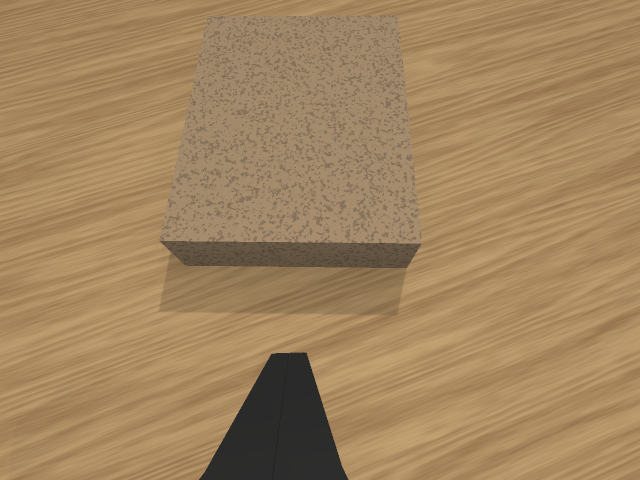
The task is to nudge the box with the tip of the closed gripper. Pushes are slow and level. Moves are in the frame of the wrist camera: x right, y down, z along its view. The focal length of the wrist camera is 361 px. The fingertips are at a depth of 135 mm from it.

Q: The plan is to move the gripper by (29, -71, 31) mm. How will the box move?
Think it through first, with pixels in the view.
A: The push goes from (289, 360) to (359, 182).
In the view, it goes mostly up.
The center of mass is at (299, 131). Projected to the push's height, it's at (299, 140).
The push's line passes right of the center of mass.
Pushing up, right of the center of mass, turns it counterclockwise.
Answer: It slides, and turns counterclockwise by about 20° (seen from above).
